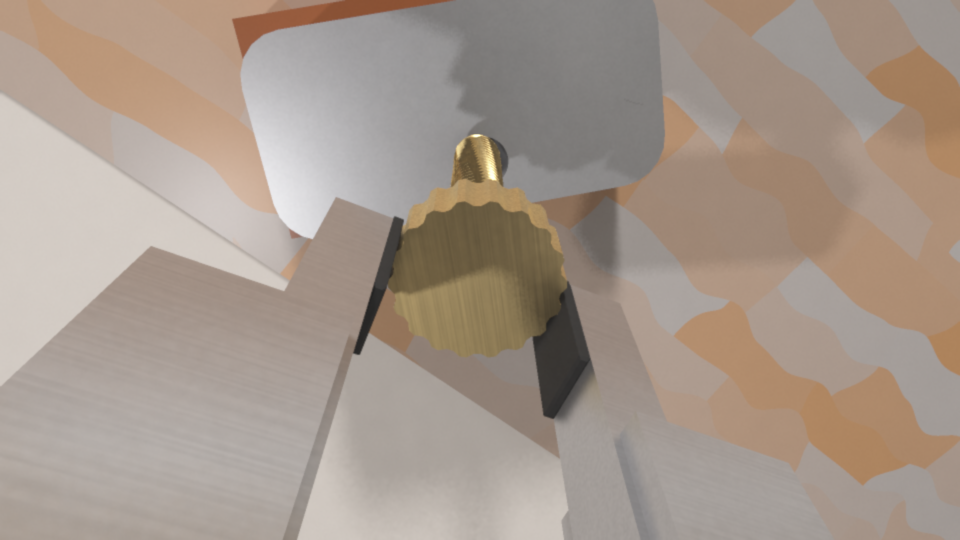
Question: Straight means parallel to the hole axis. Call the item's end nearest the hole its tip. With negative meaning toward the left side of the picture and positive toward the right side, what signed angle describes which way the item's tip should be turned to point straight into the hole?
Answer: -6°
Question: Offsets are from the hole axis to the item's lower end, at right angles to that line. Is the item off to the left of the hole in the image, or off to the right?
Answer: It's off to the left.
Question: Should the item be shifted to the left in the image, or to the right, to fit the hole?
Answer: It should be shifted to the right.
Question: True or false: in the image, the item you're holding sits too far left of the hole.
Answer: True
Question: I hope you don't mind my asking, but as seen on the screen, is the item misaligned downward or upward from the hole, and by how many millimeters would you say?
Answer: Upward, 2.3 mm
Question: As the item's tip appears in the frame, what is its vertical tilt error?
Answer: Tip tilted up
